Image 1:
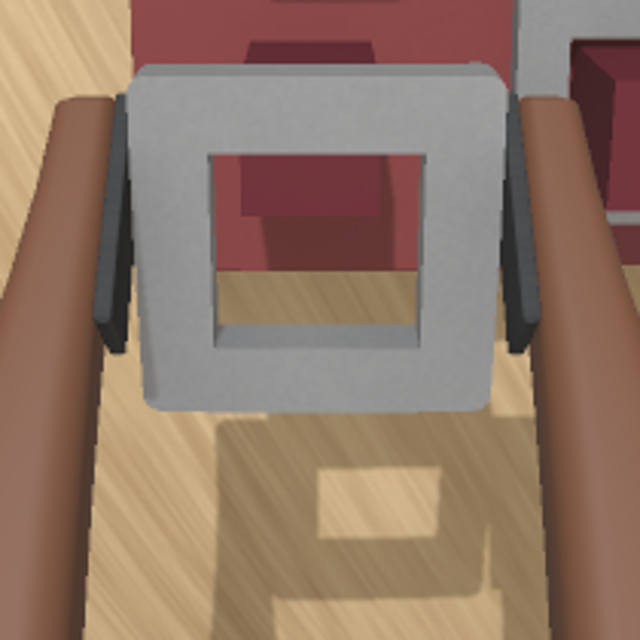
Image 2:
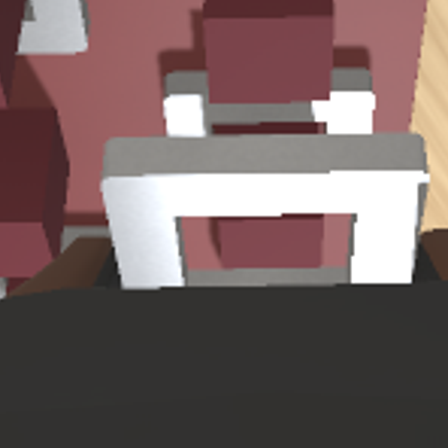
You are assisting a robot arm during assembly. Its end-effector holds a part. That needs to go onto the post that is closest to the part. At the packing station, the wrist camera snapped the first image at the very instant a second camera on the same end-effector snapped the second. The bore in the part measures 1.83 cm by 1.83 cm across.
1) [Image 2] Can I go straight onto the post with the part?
Yes. It's lined up and straight, so push it straight on.
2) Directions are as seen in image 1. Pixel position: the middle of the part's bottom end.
[316, 233]
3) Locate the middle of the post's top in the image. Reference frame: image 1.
[309, 150]
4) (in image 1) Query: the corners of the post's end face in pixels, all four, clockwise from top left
[238, 82], [380, 82], [378, 216], [241, 215]
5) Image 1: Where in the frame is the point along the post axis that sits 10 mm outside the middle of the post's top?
[309, 179]
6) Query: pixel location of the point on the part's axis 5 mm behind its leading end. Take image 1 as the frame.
[317, 255]
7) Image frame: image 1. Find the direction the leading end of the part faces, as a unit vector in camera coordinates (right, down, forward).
[0.00, -0.20, 0.98]
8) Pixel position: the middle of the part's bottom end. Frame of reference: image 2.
[266, 223]
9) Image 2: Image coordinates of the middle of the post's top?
[269, 62]
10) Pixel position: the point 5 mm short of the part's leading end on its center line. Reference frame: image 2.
[266, 263]
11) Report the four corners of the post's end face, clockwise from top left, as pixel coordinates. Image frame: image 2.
[203, 19], [334, 16], [330, 102], [209, 104]
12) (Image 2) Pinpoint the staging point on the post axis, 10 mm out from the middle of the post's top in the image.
[271, 126]
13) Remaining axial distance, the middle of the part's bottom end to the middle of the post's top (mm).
23.8 mm
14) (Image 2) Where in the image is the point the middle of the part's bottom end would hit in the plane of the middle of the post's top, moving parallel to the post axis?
[262, 59]
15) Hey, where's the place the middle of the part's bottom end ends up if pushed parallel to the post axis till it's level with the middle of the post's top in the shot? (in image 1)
[316, 154]
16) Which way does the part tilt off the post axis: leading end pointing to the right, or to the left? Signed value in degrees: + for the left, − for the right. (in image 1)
0
